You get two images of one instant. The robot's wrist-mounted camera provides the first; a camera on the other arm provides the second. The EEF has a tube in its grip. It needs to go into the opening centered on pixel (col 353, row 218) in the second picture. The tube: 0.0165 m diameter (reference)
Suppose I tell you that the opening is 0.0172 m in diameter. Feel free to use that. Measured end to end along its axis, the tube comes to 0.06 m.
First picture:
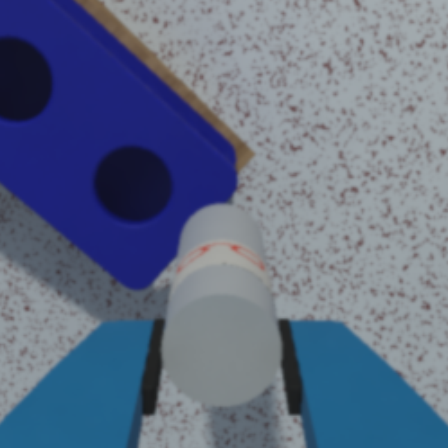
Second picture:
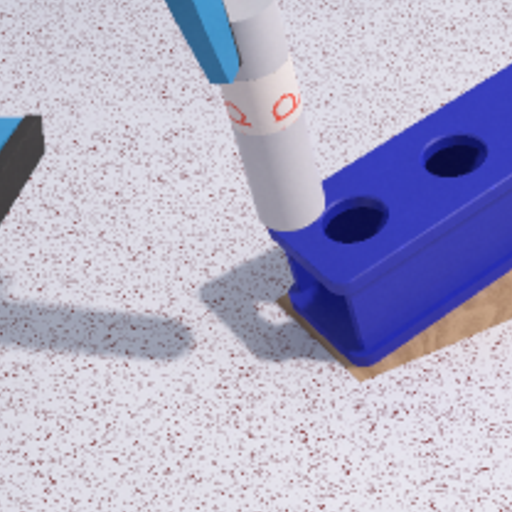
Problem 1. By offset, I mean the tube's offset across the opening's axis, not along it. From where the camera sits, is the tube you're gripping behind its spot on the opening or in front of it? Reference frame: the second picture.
In front

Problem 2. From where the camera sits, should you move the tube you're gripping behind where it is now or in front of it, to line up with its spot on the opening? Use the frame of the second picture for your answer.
Behind
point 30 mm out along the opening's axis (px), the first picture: (117, 221)
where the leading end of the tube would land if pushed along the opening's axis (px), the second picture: (310, 272)
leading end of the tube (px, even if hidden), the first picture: (221, 244)
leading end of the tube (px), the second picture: (292, 209)
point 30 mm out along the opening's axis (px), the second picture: (330, 128)
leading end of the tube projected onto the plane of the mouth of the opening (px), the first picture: (221, 218)
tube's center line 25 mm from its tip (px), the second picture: (270, 128)

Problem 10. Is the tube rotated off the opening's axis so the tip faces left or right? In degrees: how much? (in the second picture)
1.5° left
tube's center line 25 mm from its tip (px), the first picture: (221, 279)

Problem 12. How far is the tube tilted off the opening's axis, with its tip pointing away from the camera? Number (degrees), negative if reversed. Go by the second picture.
+0.6
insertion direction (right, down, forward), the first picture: [0.02, -0.39, 0.92]
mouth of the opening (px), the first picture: (132, 187)
